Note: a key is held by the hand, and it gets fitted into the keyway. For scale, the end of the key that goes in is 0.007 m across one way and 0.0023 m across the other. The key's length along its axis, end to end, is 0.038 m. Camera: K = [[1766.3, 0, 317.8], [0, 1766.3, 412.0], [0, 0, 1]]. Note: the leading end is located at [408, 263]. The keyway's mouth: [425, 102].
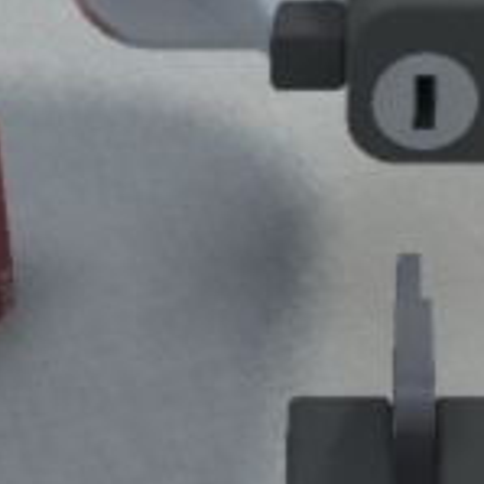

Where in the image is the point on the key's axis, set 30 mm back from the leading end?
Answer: [412, 432]
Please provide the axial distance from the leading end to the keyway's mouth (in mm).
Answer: 40.3 mm
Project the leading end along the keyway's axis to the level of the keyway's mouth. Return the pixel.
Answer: [399, 91]
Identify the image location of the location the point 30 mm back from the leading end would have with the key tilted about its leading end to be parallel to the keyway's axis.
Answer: [416, 437]
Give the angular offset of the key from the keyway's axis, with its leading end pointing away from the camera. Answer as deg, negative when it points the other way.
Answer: 1
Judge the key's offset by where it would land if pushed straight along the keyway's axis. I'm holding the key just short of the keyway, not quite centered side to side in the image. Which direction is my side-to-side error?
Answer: Leftward.
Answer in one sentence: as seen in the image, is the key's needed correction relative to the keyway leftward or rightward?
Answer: Its needed correction is rightward.
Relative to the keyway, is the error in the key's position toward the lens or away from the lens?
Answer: Toward the lens
